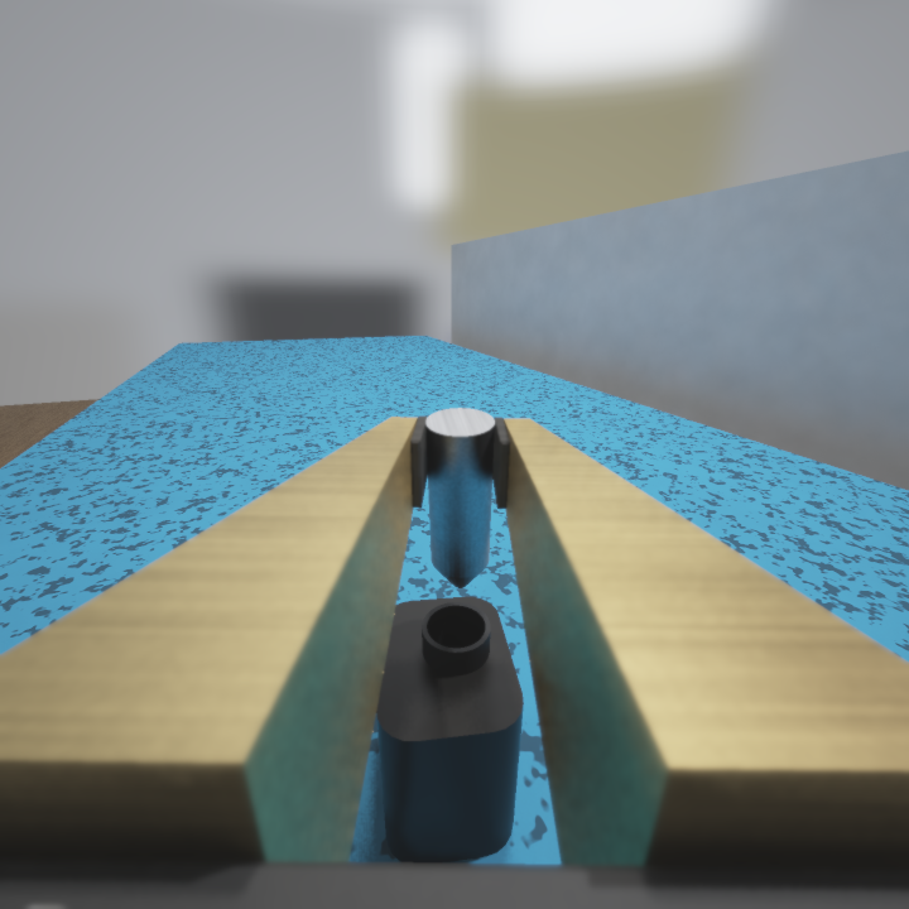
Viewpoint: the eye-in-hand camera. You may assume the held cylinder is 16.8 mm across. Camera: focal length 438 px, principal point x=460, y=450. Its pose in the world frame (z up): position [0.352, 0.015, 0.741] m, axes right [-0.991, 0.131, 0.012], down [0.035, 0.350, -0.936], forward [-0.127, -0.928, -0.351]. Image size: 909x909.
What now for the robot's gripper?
Tilt the held cylinder's upper end 7 degrees farther from the camera, pivoting on its lower end. Shift the held cylinder 1.0 mm left and 7.6 mm closer to the camera. Then slide it straight in.

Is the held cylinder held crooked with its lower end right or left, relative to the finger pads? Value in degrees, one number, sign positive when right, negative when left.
1

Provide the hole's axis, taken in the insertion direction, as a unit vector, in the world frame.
[0.00, 0.00, -1.00]

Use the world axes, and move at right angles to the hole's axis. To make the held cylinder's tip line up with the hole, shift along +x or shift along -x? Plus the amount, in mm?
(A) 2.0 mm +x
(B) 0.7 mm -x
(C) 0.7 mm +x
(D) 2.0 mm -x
A

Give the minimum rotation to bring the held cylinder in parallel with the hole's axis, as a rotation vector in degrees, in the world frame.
[7, -2, 0]

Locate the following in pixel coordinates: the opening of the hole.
x=456, y=625

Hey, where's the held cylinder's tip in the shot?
x=460, y=582

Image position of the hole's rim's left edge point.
x=427, y=625

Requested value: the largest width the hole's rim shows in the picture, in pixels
58 px

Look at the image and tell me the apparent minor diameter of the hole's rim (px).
42 px

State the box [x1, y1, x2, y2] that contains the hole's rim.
[426, 605, 485, 648]

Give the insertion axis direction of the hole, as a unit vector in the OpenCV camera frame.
[-0.01, 0.94, 0.35]

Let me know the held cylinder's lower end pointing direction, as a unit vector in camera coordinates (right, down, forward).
[0.00, 0.89, 0.47]

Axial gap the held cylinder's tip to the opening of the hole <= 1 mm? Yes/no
no

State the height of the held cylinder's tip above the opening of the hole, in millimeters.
9.2 mm

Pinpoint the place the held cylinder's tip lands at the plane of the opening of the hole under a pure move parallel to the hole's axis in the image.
x=459, y=607
